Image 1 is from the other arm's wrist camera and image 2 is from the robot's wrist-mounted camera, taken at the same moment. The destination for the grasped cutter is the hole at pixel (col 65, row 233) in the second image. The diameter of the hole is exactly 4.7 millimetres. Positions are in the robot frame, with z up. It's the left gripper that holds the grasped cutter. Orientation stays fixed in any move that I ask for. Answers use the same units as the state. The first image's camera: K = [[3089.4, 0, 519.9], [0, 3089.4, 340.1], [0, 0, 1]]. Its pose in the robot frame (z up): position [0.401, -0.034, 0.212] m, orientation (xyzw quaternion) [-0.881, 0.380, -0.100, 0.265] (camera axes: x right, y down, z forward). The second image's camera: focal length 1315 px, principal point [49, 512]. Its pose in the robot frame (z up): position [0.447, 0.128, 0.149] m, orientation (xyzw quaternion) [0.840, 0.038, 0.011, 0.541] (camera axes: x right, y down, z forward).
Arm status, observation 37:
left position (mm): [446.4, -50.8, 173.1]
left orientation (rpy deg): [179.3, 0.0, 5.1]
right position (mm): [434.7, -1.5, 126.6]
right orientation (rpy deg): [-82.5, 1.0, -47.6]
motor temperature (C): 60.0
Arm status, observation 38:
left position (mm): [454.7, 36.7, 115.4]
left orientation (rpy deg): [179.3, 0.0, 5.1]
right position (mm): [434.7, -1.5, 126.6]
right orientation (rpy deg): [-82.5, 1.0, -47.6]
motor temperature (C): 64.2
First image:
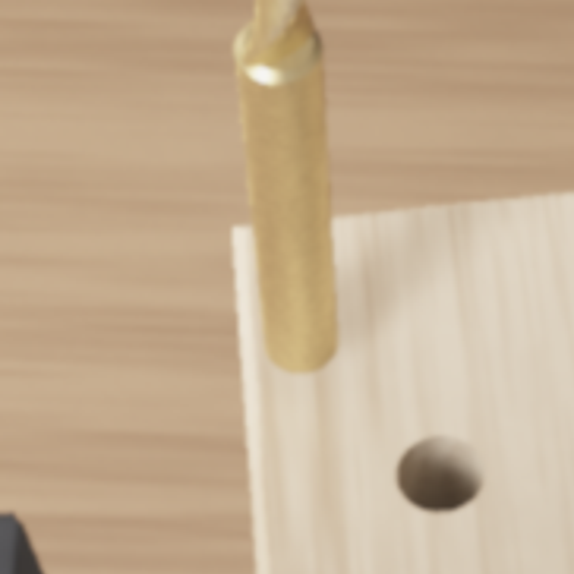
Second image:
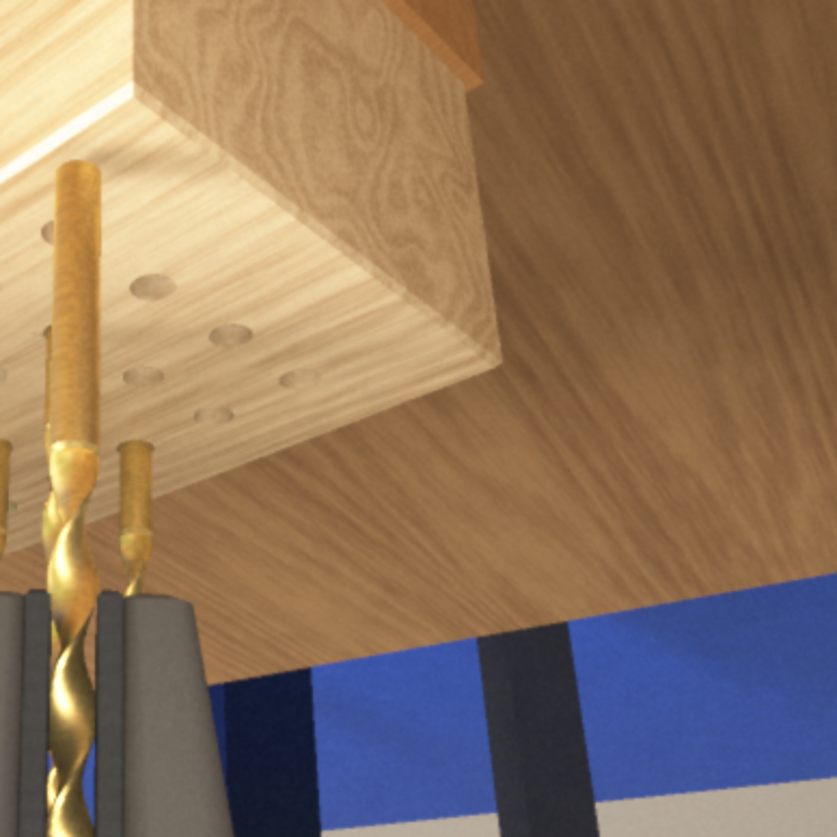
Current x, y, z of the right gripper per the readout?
[434.7, -1.5, 126.6]
